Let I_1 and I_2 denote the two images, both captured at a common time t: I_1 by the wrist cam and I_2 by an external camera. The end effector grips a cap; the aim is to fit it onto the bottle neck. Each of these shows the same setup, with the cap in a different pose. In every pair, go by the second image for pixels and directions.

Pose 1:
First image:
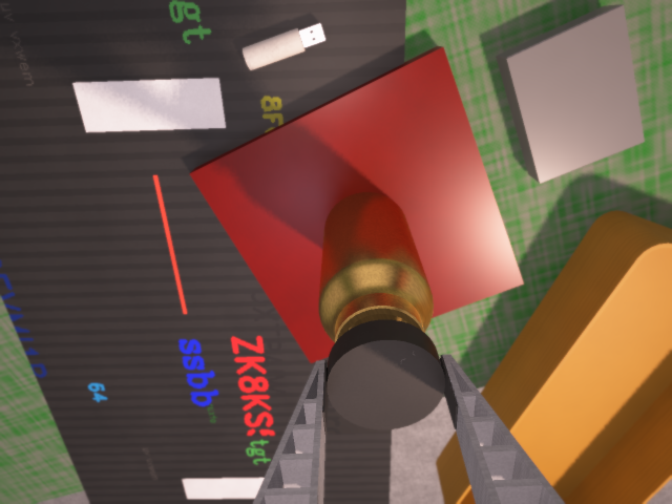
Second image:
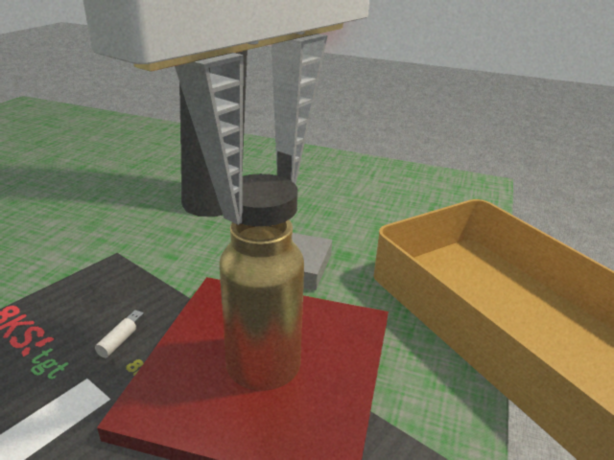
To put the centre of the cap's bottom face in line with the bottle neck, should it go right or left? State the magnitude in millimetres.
0.0 mm
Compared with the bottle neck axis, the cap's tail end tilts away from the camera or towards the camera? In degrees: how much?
0.0°
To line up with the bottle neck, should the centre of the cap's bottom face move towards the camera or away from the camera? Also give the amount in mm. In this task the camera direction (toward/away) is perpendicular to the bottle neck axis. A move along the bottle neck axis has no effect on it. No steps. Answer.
0.0 mm

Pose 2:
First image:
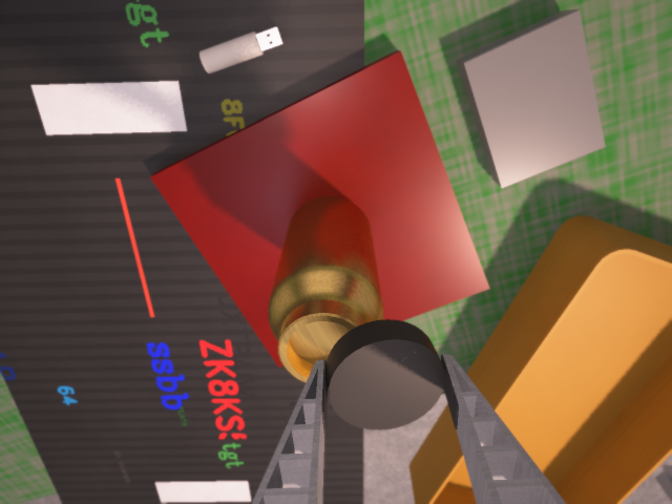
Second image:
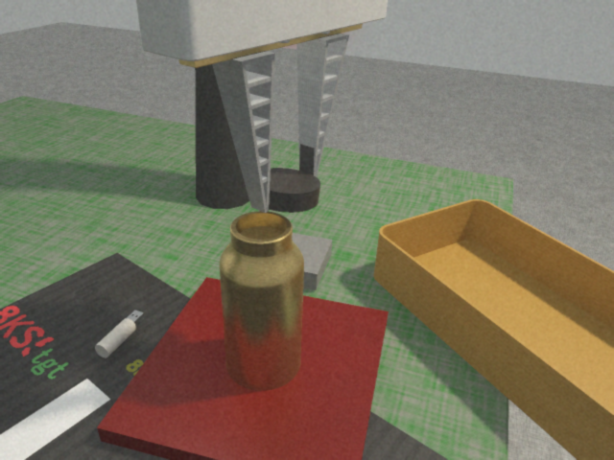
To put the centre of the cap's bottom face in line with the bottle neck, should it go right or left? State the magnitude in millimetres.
13.6 mm left
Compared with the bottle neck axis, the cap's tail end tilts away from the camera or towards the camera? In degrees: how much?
4.9° away
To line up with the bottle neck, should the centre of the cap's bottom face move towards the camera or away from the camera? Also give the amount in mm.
16.8 mm towards
